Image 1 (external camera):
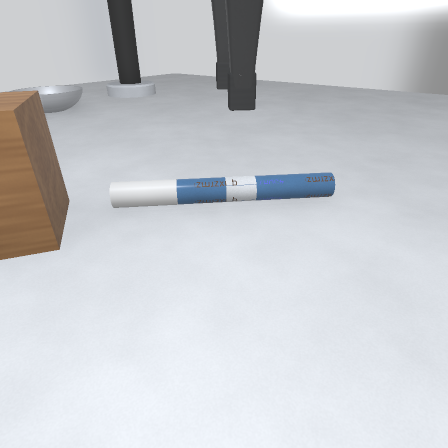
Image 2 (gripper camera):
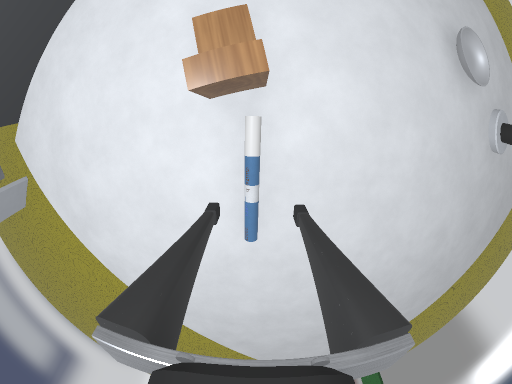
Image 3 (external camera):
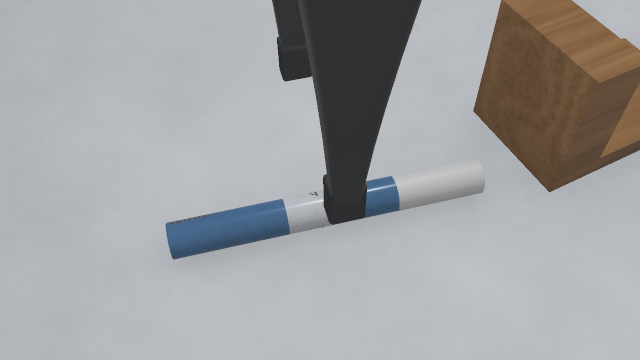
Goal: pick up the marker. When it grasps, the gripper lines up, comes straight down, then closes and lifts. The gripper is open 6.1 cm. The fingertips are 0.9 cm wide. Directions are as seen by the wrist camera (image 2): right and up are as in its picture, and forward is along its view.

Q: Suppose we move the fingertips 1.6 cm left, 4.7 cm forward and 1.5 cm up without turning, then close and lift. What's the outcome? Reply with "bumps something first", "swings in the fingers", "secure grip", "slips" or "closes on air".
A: slips

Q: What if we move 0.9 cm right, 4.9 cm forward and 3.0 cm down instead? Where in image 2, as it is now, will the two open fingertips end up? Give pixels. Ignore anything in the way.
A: (236, 232) and (292, 233)

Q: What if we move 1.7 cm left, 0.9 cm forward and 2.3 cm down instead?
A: (204, 233) and (272, 235)
